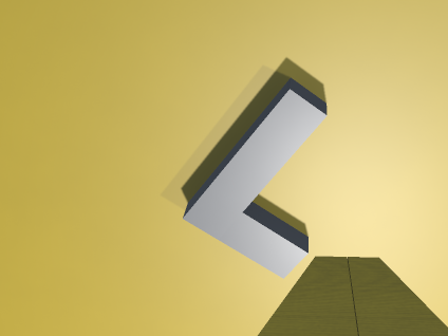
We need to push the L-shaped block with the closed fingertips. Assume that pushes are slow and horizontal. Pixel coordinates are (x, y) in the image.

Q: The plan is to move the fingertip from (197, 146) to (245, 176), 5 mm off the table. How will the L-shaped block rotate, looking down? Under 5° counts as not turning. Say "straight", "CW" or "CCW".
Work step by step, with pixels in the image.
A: In the image, it goes mostly right.
The center of mass is at (256, 187).
The push's line passes through the center of mass.
Pushing right, through the center of mass, slides it with almost no turn.
Answer: straight
